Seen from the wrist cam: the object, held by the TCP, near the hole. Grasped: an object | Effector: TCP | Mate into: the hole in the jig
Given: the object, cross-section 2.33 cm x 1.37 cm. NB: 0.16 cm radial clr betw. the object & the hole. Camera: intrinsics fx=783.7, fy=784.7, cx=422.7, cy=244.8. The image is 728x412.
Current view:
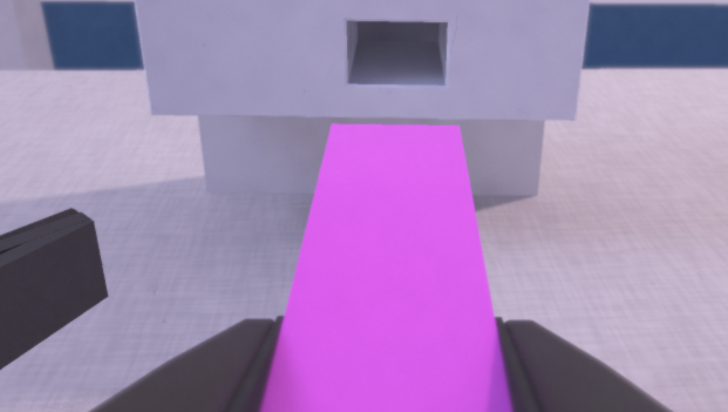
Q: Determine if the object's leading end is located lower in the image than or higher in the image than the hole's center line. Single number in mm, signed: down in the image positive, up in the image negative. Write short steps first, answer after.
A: Tip at (395, 159), hole at (396, 54)
Gap along the axis ≈ 71.6 mm
Pushed straight in, it lands at (398, 59)
Its miss has a component of 5.2 px down in the image
Scale that way ≈ 3.74 px/mm
Offset = 5.2 / 3.74 = 1.4 mm
So: 1.4

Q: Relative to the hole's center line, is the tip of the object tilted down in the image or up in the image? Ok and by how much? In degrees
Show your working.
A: Tip at (395, 159)
50 mm back along its center line: (391, 303)
If it were straight, that would be at (391, 303)
The difference has a component of 0.0 px up in the image
At about 6.52 px/mm, that's 0.0 / 6.52 = 0.0 mm
Its back end leans asin(0.0 / 50) = 0° that way
So: 0 degrees

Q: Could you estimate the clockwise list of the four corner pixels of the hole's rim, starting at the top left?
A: (346, 21), (447, 23), (445, 86), (347, 84)

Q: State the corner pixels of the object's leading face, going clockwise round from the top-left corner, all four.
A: (331, 124), (459, 125), (456, 193), (334, 192)

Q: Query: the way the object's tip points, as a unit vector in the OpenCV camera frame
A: [-0.02, -0.47, 0.88]

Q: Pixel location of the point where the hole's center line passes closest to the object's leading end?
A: (393, 152)
